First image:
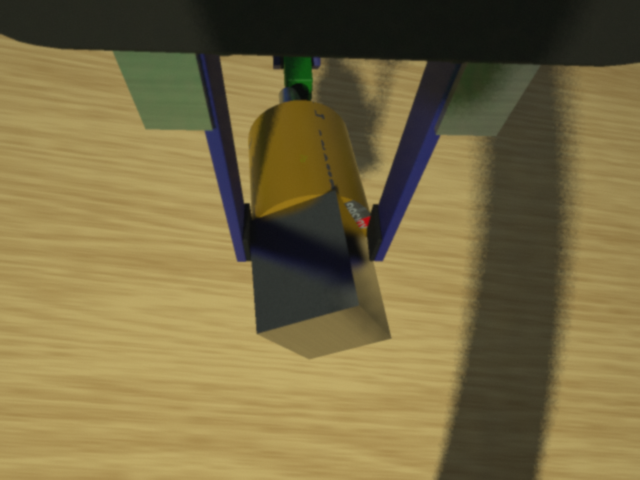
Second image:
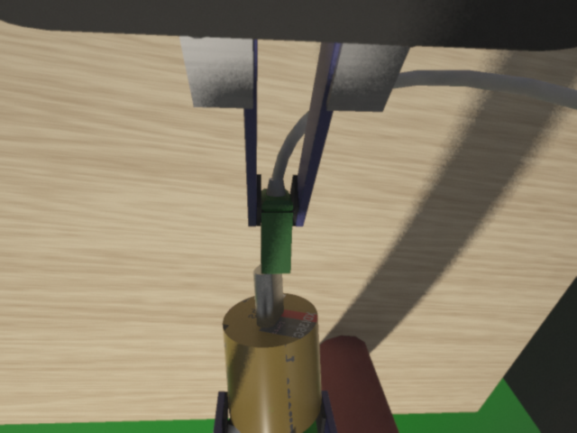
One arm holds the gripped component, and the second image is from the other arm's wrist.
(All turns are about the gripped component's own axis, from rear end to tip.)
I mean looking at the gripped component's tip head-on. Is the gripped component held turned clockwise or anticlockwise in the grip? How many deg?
clockwise, 25 degrees
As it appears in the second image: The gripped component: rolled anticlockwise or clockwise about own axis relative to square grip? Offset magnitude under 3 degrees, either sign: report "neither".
clockwise
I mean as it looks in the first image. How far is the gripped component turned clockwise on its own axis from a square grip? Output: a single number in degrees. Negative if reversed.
-25
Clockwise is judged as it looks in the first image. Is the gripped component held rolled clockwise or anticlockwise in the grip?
anticlockwise
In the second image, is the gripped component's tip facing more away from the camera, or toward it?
toward
